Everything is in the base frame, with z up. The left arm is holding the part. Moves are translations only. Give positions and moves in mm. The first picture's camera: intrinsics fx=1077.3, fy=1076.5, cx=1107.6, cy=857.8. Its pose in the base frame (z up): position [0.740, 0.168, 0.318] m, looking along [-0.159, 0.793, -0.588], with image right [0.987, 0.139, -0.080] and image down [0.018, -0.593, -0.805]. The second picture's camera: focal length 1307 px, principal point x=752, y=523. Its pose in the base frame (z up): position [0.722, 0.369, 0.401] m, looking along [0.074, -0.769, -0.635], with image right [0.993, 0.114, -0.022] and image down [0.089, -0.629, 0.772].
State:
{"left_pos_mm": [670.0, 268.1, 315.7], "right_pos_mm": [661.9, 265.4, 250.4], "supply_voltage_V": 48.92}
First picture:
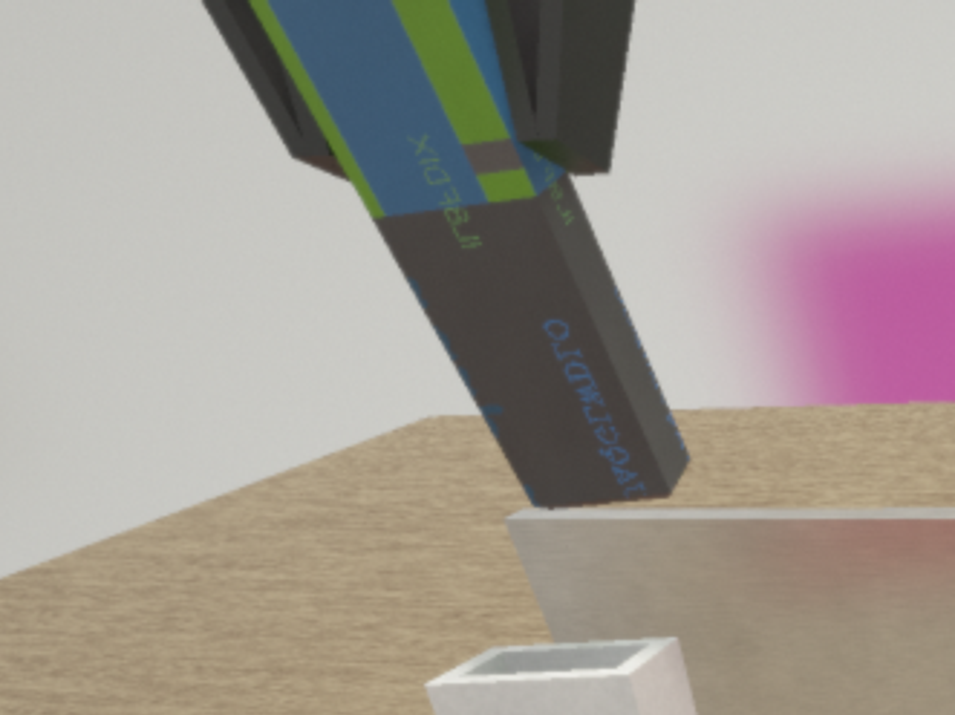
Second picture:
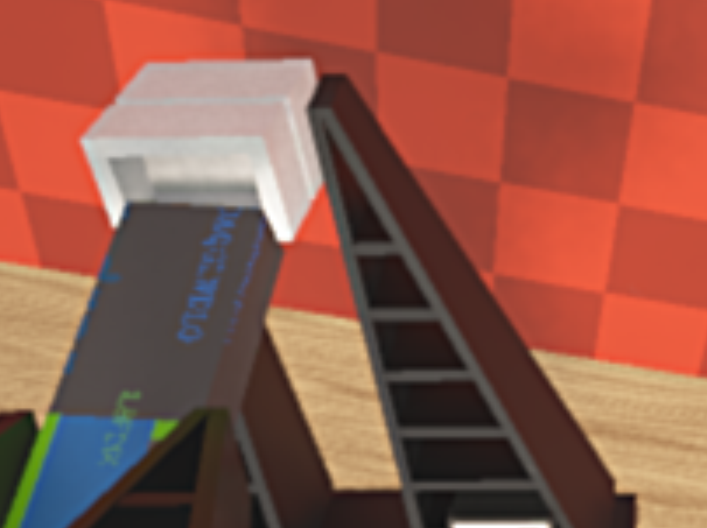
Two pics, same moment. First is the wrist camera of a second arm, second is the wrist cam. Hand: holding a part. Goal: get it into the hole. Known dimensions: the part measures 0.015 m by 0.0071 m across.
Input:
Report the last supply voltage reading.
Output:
48.92 V

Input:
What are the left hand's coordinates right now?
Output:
[670.0, 268.1, 315.7]

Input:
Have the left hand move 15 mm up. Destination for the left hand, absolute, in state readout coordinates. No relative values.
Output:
[670.0, 268.1, 330.7]
